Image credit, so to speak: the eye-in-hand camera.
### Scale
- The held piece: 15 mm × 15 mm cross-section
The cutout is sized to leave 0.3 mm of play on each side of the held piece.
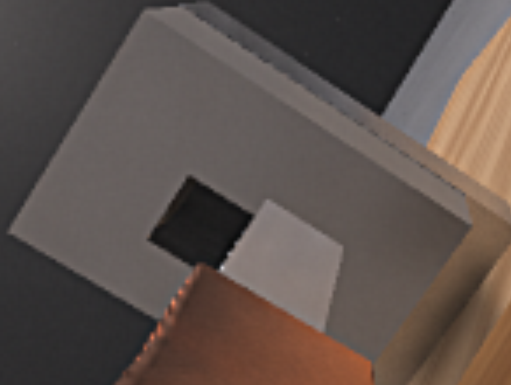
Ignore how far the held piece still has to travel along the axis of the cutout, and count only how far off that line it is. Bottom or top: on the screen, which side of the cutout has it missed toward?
top
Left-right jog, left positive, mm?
18.5 mm
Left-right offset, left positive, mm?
-18.5 mm
